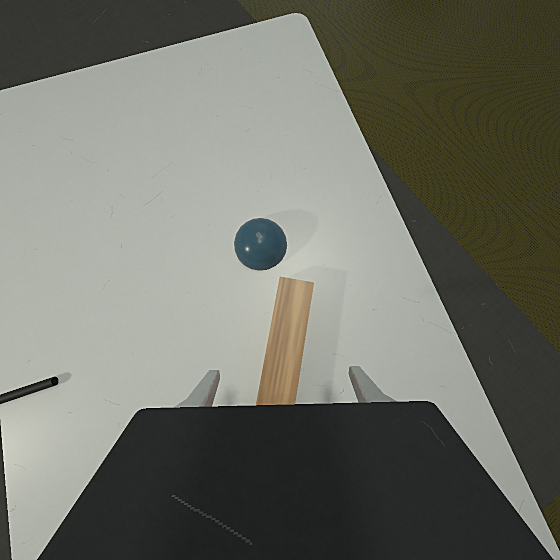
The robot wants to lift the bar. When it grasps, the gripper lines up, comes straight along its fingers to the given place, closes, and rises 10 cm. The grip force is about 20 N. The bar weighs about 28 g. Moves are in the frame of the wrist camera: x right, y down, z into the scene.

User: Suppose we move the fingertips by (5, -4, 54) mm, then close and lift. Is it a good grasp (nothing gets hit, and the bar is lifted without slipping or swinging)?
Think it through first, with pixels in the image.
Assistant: Open fingertips: (244, 341) and (335, 338)
Their height above the table: 17 mm
Way in: clear.
Between the pads: nothing. They close 1 mm short of it.
Answer: No
